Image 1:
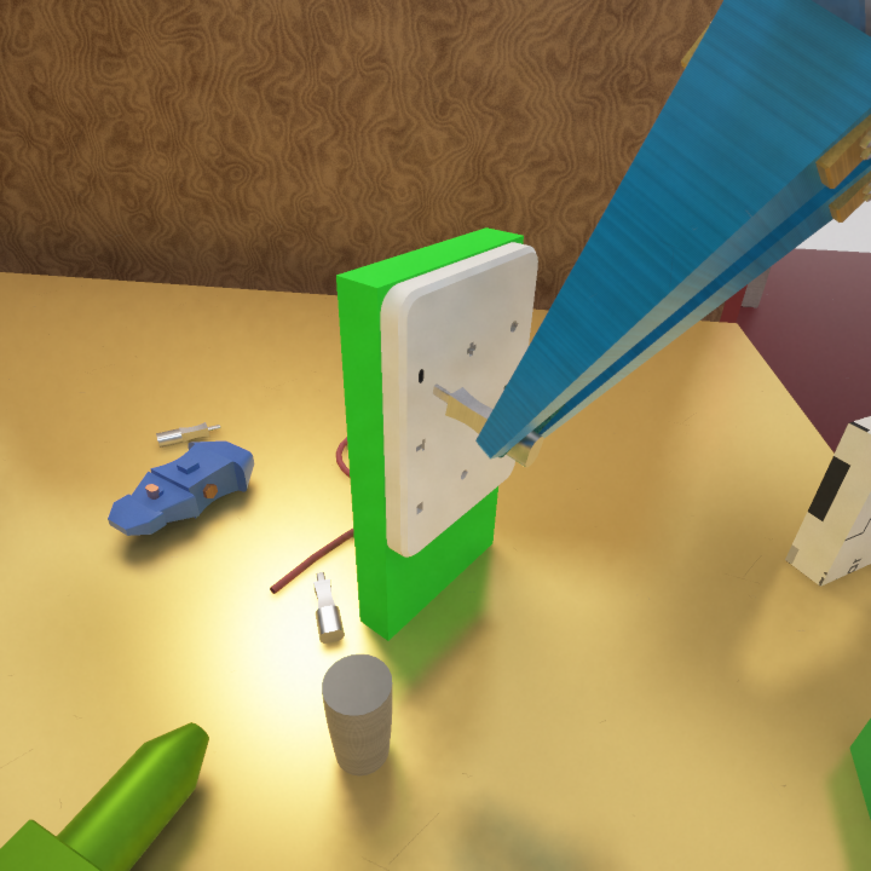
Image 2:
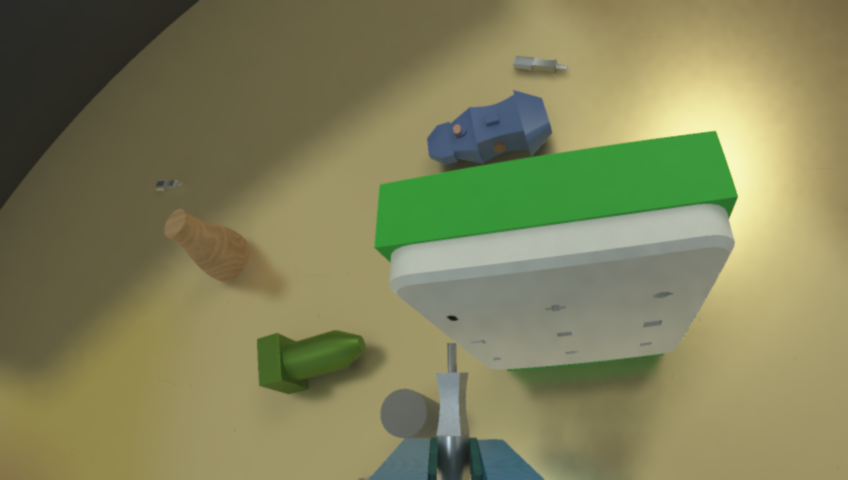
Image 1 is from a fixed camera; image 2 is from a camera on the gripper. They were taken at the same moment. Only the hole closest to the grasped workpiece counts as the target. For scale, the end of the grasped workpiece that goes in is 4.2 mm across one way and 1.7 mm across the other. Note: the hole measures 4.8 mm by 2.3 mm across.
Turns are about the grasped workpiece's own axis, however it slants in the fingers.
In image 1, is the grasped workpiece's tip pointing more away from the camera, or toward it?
away
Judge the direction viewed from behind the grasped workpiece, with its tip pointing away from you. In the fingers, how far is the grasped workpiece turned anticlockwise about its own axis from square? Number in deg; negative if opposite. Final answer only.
+20.1
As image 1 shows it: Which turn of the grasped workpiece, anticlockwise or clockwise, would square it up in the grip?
clockwise
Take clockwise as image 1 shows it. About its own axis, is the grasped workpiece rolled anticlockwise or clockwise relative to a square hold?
anticlockwise
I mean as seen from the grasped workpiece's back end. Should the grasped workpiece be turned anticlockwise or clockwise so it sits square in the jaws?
clockwise
